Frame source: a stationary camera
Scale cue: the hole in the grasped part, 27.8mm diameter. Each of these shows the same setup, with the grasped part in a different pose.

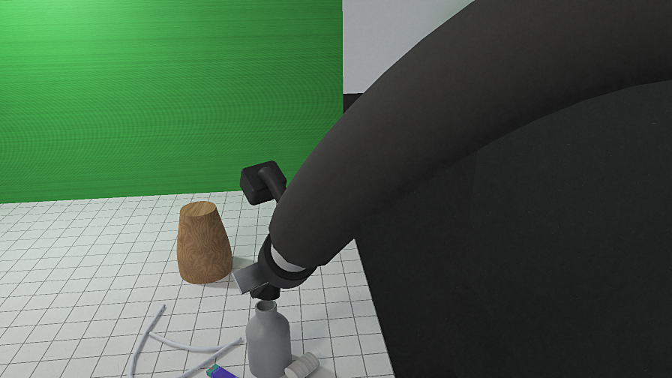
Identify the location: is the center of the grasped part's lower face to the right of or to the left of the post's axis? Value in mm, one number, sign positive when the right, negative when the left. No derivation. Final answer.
+2.9

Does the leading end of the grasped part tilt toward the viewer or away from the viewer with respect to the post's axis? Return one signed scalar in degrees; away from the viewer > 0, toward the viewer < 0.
-11.4
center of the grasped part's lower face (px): (267,295)
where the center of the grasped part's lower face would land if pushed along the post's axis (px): (268,307)

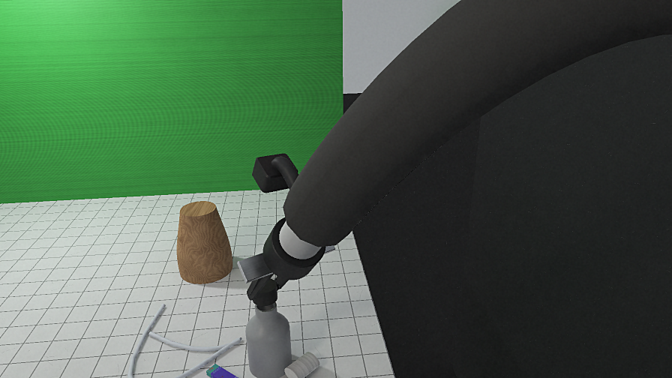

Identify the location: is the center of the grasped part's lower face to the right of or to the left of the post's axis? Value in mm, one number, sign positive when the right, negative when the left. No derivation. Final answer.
0.0

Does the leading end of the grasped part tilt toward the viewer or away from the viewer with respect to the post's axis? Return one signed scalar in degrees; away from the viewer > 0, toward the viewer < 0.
0.0
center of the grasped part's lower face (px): (265,298)
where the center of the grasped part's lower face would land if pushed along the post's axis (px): (265,305)

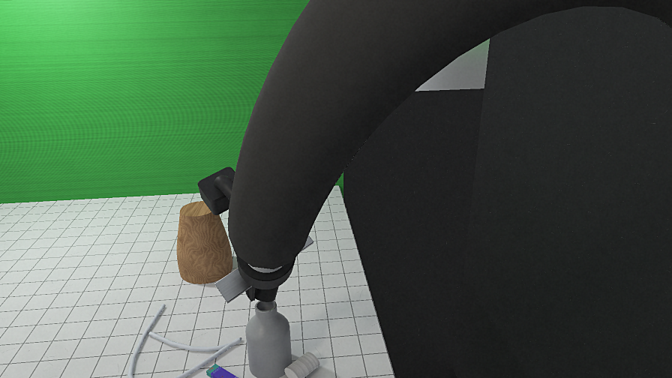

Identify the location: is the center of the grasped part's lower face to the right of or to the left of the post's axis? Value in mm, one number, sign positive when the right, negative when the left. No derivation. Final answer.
-2.2

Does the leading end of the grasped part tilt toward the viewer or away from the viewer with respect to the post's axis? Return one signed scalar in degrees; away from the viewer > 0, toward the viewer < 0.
-8.3
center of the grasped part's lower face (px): (263,295)
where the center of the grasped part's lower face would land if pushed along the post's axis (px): (263,306)

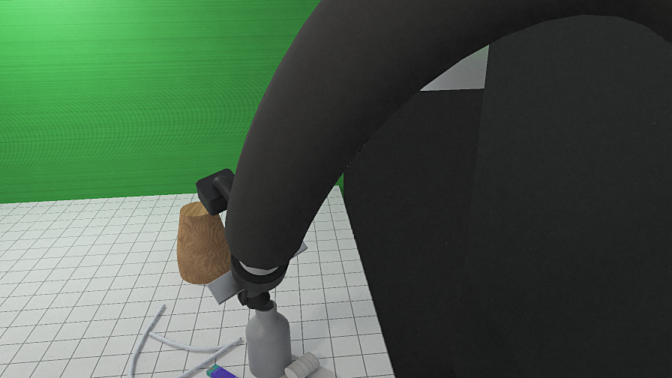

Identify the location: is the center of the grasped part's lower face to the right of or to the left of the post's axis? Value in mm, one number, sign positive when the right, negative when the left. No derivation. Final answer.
-8.5

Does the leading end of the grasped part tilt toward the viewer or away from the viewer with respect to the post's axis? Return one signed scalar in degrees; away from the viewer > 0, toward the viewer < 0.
+5.6
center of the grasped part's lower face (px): (258,299)
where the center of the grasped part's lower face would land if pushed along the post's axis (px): (258,306)
